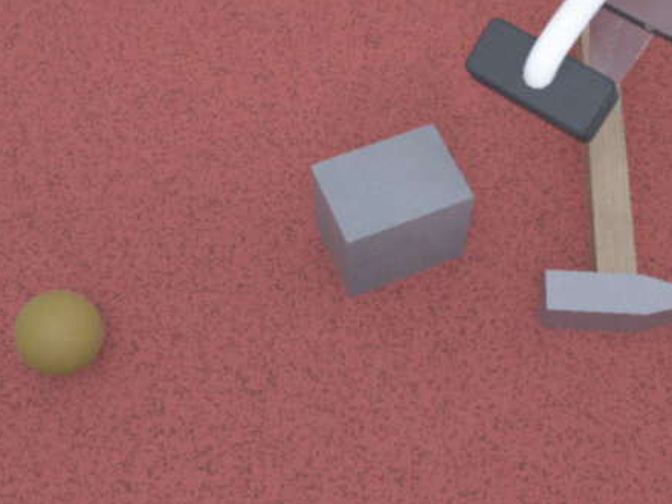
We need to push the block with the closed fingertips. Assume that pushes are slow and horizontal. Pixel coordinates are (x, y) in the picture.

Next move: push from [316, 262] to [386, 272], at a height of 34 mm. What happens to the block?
It slides, and turns counterclockwise by about 35° (seen from above).
